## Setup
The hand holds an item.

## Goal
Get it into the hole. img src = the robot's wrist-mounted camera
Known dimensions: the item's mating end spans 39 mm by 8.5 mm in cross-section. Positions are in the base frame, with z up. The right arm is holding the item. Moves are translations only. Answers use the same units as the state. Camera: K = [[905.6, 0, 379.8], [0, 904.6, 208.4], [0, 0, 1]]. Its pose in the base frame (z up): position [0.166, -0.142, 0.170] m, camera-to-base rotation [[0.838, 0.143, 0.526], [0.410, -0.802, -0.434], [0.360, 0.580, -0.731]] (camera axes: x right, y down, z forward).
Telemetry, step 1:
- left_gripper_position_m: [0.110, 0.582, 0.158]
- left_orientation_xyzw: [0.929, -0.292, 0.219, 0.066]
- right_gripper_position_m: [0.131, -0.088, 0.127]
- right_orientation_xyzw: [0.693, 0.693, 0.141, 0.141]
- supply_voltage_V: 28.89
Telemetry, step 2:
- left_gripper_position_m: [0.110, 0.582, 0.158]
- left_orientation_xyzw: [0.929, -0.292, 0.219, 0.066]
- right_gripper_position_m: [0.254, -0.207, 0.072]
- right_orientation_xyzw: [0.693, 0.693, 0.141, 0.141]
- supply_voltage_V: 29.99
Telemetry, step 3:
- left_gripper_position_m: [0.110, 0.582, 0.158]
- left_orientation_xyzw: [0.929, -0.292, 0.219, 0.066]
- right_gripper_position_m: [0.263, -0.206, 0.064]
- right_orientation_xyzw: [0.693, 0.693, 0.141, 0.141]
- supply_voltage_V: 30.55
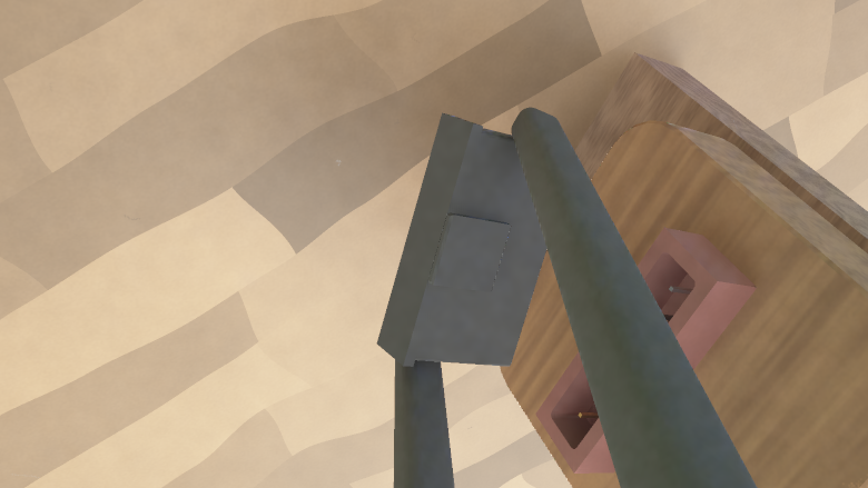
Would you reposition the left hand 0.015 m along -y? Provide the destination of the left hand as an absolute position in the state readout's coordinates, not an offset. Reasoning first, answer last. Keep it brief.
Now at [0.110, 0.582, 0.158]
Move by [0.000, -0.015, 0.000]
x: 0.110 + 0.000 = 0.110
y: 0.582 - 0.015 = 0.567
z: 0.158 + 0.000 = 0.158
Answer: [0.110, 0.567, 0.158]
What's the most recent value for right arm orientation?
[0.693, 0.693, 0.141, 0.141]
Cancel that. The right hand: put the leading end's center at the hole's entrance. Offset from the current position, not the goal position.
[0.014, -0.007, 0.017]
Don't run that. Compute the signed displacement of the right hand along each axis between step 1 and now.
[0.132, -0.118, -0.063]
